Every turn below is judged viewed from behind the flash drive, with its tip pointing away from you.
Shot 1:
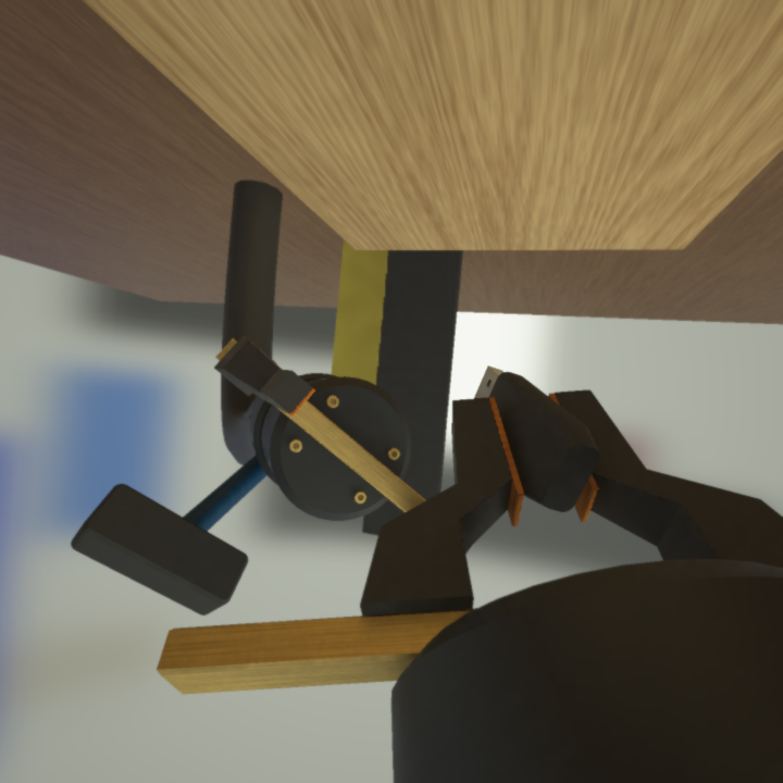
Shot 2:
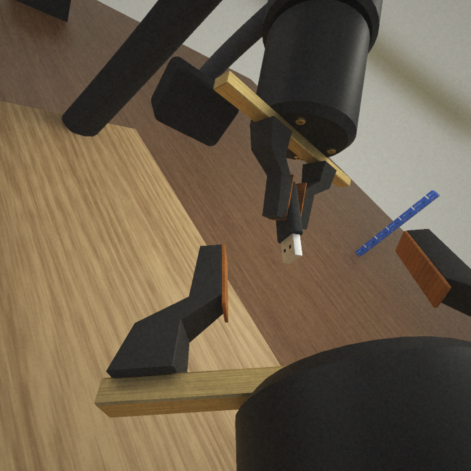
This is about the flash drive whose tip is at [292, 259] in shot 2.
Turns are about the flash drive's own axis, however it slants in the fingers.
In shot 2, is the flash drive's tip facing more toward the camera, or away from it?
toward

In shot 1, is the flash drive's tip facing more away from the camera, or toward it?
away

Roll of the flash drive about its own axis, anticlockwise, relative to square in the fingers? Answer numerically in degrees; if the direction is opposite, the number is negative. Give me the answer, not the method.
-24

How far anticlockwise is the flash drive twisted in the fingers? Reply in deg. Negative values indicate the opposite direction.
-24
